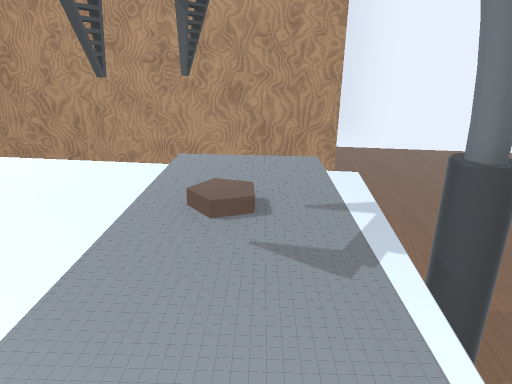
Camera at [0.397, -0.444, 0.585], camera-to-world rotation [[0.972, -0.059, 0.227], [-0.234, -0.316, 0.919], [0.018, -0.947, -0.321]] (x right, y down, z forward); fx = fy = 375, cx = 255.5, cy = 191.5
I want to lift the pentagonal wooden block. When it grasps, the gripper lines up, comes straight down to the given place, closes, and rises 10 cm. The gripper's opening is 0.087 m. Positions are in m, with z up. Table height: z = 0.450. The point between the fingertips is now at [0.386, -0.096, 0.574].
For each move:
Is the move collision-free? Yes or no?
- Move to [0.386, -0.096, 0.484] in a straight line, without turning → Yes
